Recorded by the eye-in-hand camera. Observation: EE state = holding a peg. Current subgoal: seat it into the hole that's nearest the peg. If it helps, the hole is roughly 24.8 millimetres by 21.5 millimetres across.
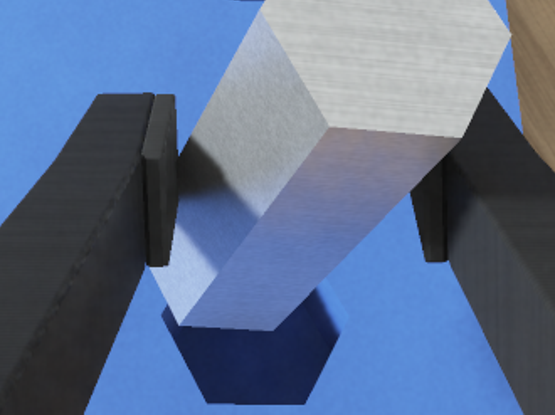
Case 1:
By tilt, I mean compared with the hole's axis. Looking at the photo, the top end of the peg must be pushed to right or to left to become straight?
left
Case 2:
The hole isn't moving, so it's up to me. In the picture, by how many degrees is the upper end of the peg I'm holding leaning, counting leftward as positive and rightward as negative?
-12°
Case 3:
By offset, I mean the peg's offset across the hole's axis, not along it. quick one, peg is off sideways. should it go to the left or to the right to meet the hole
to the right
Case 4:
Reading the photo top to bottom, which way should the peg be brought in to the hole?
Toward the bottom
